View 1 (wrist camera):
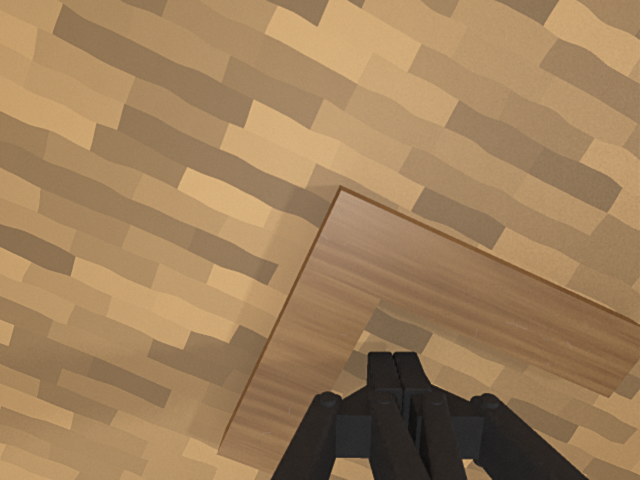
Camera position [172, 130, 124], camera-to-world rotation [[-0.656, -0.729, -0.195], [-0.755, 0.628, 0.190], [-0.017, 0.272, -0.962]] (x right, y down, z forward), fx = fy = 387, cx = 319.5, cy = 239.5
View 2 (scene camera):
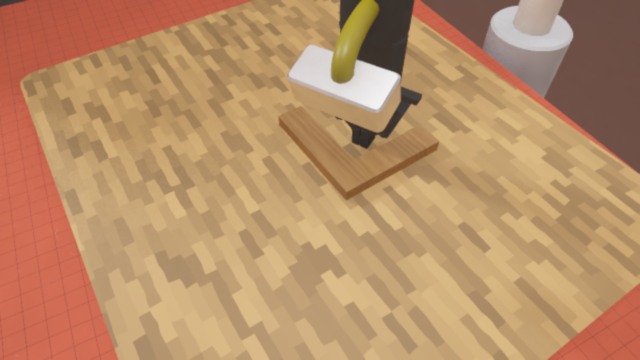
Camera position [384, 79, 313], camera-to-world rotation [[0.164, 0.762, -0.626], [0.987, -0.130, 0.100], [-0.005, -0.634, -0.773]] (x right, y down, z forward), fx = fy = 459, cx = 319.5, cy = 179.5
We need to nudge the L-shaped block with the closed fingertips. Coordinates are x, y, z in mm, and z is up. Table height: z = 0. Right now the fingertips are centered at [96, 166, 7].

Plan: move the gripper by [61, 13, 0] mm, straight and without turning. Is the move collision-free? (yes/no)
no

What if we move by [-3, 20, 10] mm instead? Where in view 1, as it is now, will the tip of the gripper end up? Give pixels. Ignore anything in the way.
[354, 430]

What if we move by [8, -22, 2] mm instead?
[430, 321]
